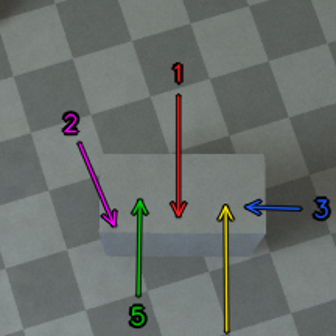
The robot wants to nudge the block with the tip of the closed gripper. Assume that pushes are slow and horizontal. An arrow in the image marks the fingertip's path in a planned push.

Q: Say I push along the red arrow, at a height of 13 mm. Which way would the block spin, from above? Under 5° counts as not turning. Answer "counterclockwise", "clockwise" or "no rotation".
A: no rotation
